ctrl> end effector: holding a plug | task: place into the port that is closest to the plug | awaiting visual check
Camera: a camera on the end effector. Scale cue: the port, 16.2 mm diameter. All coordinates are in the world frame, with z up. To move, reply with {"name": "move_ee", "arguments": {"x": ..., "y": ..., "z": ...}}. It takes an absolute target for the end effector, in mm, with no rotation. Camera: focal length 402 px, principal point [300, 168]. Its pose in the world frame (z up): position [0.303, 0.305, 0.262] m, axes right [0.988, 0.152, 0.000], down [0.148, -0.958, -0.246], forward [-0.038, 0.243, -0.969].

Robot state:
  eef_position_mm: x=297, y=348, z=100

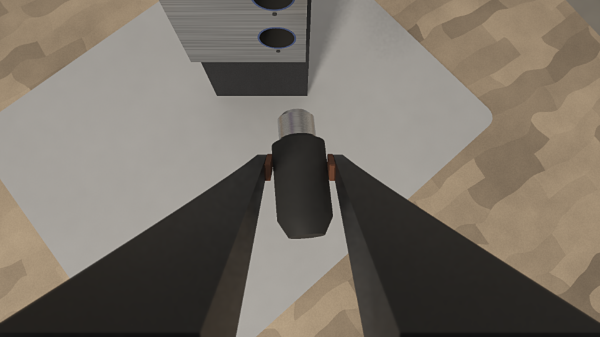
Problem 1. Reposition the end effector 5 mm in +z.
{"name": "move_ee", "arguments": {"x": 297, "y": 348, "z": 105}}

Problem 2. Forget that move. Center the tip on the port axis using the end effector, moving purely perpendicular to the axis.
{"name": "move_ee", "arguments": {"x": 288, "y": 347, "z": 95}}
